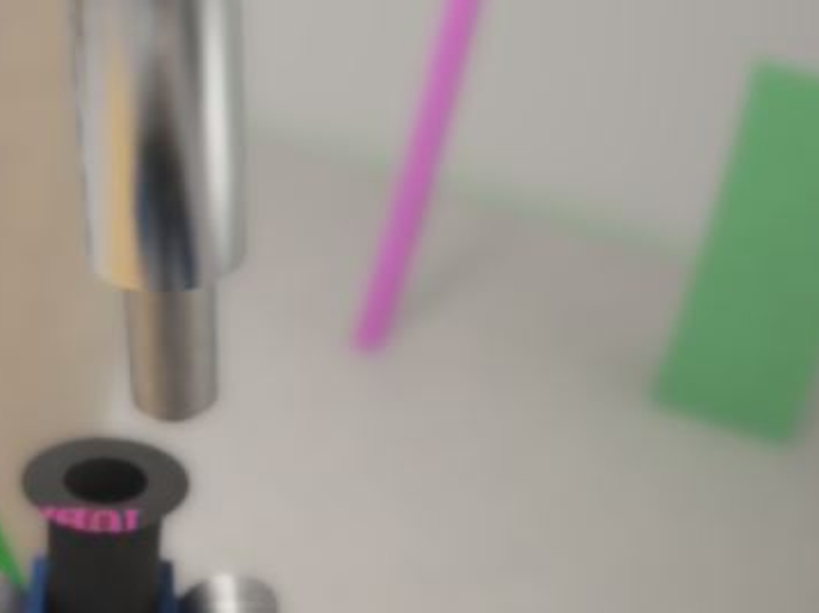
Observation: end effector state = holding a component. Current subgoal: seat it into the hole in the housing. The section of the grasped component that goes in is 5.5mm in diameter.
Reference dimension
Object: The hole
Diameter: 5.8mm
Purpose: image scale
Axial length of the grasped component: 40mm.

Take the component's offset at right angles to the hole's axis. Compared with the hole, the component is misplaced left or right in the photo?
Right

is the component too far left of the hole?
no

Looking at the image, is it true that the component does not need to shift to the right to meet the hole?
Yes

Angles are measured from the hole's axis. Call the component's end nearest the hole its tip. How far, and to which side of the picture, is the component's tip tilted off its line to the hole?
4.6° to the right

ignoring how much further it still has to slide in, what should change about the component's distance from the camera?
make it farther

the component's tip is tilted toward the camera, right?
no

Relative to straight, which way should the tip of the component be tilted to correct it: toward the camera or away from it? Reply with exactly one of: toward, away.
toward
